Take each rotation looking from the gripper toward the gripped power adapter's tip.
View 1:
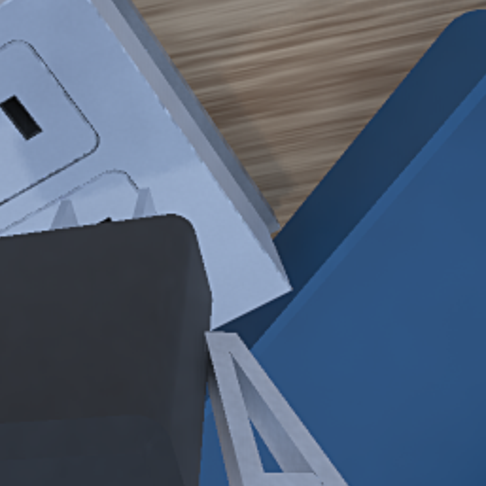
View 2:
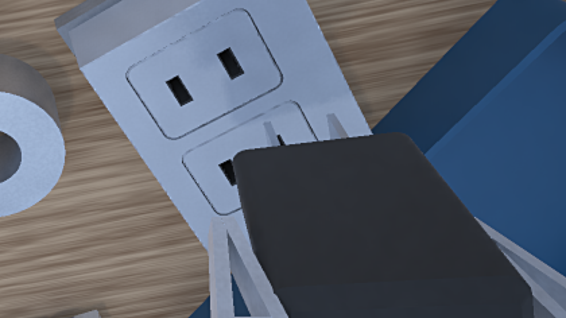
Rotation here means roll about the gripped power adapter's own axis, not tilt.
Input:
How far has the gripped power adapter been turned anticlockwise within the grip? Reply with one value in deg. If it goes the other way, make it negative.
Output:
16

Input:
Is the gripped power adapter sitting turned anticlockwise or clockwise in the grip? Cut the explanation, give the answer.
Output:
anticlockwise

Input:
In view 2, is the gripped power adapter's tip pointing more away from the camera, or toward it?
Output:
away
